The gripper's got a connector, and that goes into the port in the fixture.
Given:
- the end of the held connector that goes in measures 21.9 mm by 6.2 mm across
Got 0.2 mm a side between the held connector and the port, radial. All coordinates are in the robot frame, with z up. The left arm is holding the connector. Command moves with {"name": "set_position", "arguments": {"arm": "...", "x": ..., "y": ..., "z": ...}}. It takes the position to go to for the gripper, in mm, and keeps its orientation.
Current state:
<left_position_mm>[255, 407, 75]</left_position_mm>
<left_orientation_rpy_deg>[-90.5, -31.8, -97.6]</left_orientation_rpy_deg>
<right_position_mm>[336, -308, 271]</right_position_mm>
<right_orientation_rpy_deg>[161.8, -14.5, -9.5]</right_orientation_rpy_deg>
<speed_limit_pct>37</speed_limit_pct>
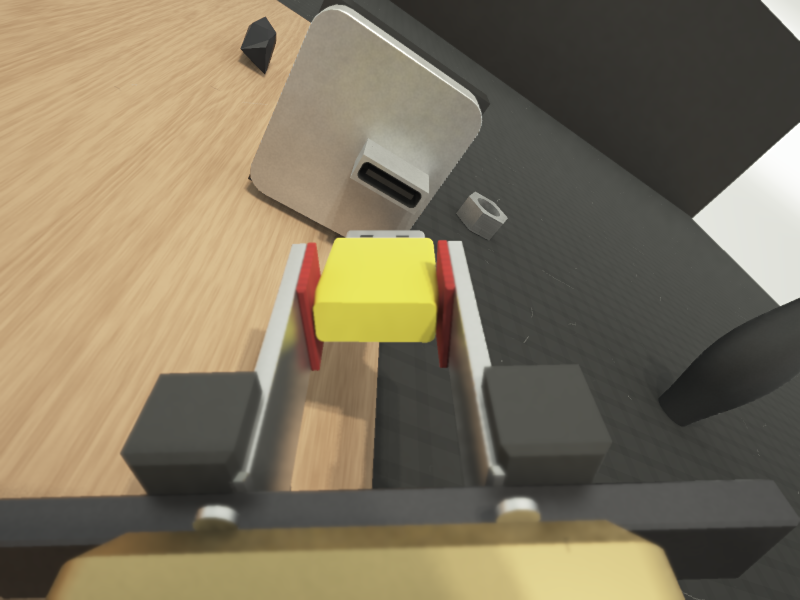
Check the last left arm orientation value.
[-90.5, -31.8, -97.6]
